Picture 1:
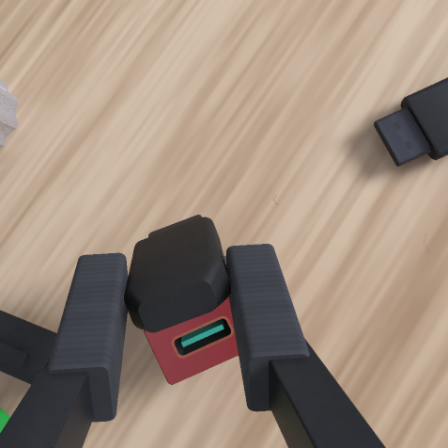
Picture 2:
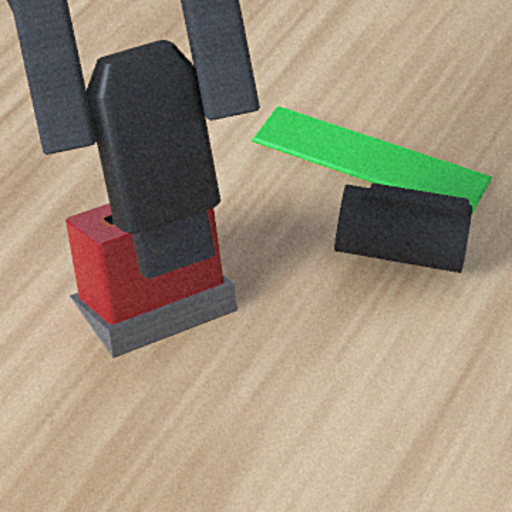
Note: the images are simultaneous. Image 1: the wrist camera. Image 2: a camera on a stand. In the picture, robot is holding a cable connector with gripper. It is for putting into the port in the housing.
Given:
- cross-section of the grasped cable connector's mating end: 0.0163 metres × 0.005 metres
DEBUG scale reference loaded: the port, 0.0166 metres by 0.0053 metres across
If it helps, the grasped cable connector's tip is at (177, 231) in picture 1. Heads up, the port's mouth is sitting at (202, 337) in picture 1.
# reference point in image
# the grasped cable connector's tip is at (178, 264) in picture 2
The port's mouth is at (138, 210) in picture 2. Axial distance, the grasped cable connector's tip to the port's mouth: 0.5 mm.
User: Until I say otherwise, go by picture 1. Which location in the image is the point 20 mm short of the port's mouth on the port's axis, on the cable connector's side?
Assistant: (202, 372)
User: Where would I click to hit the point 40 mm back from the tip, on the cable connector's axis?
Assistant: (177, 291)
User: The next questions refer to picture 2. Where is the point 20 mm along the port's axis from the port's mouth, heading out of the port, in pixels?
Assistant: (126, 130)
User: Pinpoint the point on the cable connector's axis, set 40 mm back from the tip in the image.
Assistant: (142, 85)
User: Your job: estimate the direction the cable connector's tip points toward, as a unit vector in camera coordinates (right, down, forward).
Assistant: [0.18, 0.93, 0.32]
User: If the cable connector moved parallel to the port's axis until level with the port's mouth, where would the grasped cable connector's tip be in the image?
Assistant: (178, 266)
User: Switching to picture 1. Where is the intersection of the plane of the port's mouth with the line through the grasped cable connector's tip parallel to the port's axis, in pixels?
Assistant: (177, 230)
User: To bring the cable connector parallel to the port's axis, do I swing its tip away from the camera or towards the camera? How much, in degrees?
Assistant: away, 4 deg
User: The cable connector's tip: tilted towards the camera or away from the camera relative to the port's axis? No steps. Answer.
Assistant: towards
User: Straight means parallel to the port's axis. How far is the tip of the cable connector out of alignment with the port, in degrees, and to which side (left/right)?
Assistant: 3 degrees, left
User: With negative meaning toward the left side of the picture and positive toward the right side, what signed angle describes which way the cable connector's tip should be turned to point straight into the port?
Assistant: +3°
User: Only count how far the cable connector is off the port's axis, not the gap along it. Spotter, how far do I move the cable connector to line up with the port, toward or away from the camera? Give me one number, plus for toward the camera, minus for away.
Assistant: -30.3 mm
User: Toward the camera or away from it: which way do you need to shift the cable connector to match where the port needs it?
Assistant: Away
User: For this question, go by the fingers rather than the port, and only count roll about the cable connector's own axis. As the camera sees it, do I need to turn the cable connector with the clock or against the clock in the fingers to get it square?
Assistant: with
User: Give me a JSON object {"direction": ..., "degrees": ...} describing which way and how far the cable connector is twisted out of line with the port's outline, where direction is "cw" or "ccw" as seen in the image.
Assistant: {"direction": "cw", "degrees": 4}
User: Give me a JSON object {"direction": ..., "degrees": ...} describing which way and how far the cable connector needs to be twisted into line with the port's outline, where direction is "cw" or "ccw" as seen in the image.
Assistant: {"direction": "ccw", "degrees": 4}
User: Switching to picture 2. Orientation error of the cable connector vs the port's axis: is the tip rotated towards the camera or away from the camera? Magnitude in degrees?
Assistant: towards, 4 deg
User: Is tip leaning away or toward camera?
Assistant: toward
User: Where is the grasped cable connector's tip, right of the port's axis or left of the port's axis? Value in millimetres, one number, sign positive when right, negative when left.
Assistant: +6.7
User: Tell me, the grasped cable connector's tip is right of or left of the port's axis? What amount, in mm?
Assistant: right, 6.7 mm
